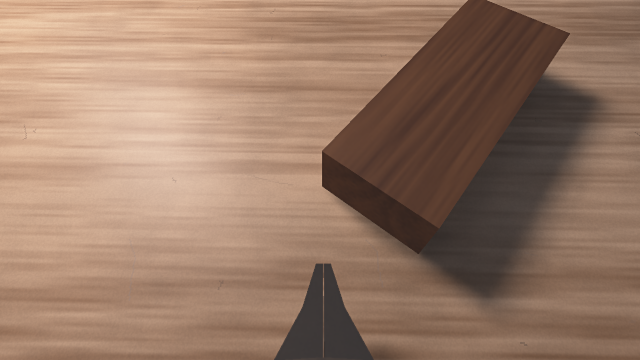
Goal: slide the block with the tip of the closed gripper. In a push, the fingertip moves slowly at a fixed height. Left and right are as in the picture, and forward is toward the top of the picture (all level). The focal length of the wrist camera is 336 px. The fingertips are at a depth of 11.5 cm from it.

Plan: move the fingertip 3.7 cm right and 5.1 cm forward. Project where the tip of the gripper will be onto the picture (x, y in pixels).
(411, 150)

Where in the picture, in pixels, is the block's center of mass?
(449, 108)

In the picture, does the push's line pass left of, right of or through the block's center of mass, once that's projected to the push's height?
Through it

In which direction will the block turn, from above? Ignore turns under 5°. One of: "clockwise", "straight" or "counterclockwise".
straight
